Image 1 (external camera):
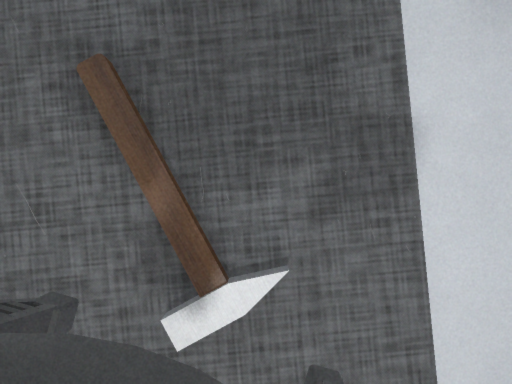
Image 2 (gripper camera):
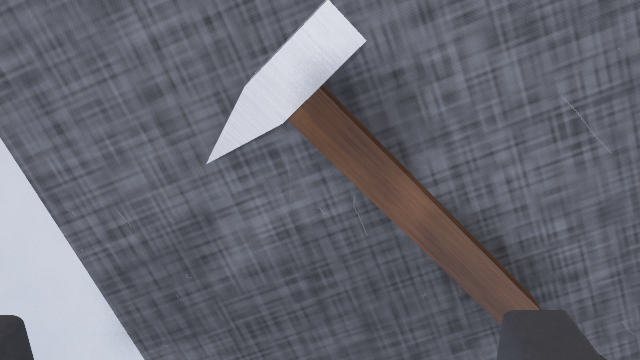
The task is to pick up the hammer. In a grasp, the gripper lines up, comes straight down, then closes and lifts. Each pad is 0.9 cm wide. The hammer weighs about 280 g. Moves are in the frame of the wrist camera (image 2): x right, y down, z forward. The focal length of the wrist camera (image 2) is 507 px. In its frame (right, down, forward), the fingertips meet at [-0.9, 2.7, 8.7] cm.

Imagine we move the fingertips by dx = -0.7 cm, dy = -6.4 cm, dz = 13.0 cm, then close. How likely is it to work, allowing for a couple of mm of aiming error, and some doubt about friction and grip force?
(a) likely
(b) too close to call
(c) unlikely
b
